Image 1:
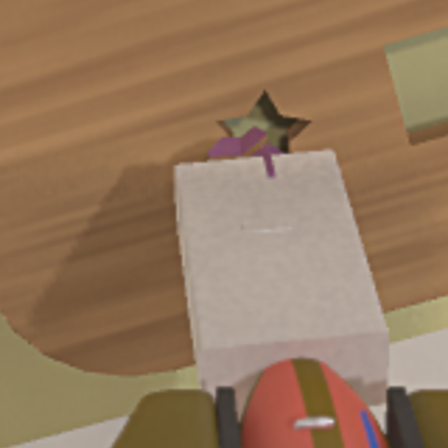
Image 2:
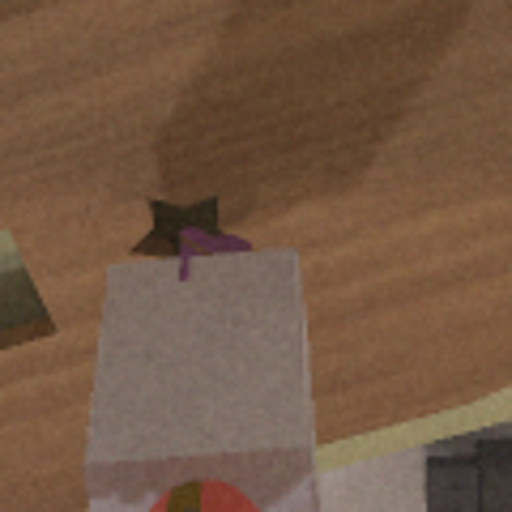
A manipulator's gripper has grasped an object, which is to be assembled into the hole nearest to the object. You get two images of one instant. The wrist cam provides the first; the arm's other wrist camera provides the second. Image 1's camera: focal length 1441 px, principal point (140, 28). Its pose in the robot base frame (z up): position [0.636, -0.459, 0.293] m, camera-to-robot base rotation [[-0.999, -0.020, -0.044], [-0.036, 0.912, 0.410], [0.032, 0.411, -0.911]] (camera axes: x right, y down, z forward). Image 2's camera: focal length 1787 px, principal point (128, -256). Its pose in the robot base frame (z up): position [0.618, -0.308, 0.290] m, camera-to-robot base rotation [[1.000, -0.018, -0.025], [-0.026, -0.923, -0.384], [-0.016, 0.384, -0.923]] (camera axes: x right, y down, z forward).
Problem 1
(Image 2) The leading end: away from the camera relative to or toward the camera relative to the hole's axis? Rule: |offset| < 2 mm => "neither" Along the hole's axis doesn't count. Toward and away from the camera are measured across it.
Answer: neither
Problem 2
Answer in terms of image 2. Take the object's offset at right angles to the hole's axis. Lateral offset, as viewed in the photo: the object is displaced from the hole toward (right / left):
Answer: Right
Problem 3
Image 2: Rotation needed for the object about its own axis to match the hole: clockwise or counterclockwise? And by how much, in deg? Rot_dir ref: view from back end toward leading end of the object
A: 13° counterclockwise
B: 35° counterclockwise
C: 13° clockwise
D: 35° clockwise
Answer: A
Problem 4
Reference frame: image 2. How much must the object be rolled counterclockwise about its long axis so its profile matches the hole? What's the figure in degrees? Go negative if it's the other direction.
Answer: 13
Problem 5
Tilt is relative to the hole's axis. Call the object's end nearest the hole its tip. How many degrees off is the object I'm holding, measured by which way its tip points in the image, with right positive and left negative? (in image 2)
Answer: 2°
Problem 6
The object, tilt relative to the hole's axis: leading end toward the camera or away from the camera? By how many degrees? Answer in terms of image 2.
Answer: away, 7°
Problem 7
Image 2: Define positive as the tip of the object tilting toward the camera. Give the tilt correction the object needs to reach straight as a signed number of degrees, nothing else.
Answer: 7
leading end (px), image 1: (246, 149)
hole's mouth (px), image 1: (262, 135)
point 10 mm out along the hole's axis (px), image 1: (275, 191)
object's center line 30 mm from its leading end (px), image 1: (298, 394)
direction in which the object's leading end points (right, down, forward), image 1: [-0.06, -0.52, 0.85]
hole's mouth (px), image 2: (185, 235)
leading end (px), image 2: (208, 254)
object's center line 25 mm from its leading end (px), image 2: (204, 471)
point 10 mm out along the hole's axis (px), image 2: (186, 324)
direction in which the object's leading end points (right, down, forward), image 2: [0.06, -0.27, 0.96]
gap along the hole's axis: 0.0024 m
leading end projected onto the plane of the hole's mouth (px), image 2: (208, 234)
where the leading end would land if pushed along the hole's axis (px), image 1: (243, 136)
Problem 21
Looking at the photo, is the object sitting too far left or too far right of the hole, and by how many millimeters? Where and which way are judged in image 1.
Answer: Too far left, 1.7 mm
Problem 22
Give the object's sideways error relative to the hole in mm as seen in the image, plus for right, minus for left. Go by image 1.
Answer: -1.7 mm
